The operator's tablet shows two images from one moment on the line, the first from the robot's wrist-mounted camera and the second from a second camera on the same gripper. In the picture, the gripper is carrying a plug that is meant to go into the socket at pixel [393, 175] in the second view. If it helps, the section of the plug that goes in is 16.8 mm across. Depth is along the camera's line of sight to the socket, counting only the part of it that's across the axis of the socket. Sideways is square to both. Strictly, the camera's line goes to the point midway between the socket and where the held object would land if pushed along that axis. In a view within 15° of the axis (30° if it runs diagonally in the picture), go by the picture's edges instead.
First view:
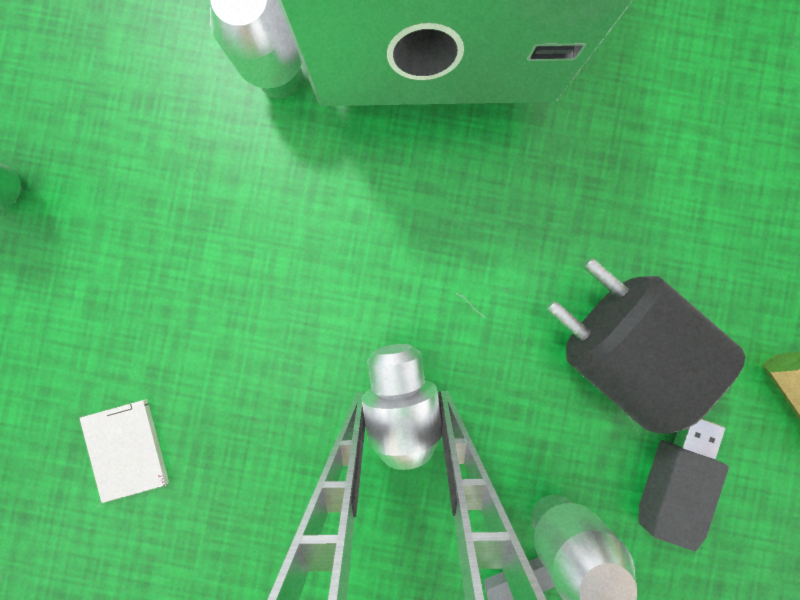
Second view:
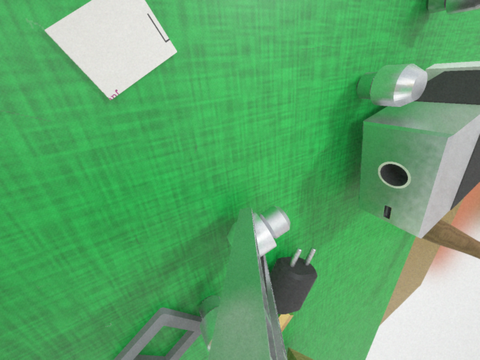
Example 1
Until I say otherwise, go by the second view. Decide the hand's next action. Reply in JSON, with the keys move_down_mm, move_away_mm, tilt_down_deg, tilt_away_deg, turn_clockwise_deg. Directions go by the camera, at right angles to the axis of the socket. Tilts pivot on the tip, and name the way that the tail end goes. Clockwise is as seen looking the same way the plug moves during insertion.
{"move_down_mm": 19.1, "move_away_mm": -1.1, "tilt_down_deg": 2, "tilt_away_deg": -10, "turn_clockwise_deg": 0}
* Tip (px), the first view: (393, 349)
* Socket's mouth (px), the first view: (425, 54)
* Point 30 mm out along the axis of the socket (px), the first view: (427, 166)
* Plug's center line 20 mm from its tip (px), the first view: (401, 410)
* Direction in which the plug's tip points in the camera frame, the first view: [-0.13, -0.99, -0.11]
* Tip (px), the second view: (284, 215)
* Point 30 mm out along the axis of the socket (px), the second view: (364, 197)
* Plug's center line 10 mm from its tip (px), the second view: (270, 224)
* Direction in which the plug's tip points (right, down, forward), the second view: [0.84, -0.52, 0.13]
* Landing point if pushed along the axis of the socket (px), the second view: (370, 155)
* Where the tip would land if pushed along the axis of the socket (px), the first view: (388, 93)
